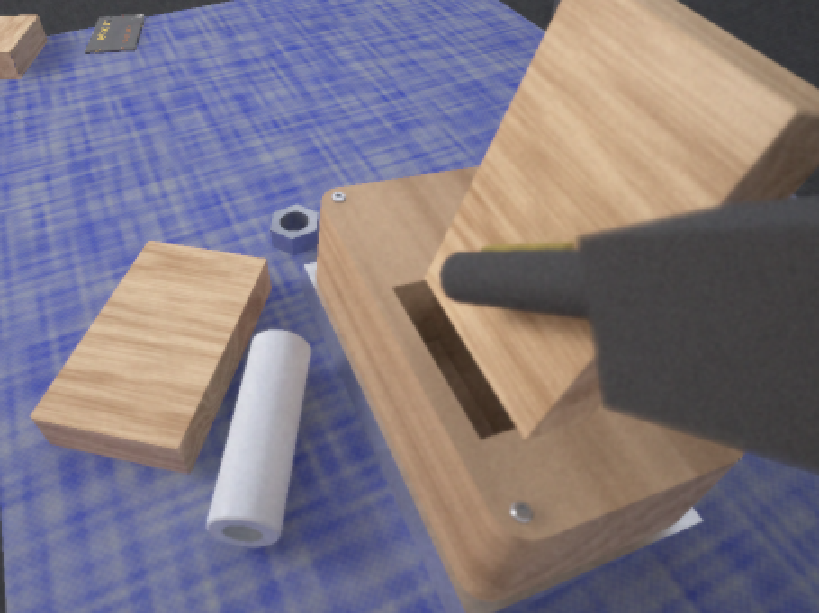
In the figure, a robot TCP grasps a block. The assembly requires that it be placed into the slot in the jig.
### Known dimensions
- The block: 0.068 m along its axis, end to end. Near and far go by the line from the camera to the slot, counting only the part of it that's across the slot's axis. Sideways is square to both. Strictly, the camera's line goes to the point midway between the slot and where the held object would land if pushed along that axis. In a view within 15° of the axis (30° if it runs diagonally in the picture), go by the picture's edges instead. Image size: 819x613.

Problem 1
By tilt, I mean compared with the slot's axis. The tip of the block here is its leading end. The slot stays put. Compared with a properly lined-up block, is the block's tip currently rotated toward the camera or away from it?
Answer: The tip is rotated 5.6° toward the camera.
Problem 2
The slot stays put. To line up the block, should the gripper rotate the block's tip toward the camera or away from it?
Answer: Rotate the tip 5.6° away from the camera.
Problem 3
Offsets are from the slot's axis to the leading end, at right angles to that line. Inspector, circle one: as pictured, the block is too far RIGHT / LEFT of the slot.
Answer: Right
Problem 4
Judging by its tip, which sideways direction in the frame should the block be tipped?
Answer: Right
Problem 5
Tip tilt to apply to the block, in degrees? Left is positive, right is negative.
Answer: -9.2°
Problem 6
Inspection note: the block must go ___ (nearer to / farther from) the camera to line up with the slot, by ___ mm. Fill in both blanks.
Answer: Farther from, 10.5 mm
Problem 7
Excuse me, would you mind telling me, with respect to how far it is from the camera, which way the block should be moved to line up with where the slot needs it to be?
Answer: Farther from the camera
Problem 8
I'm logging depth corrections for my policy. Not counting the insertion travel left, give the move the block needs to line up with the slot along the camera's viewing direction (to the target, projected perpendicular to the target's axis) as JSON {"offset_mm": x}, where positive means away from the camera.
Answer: {"offset_mm": 10.5}
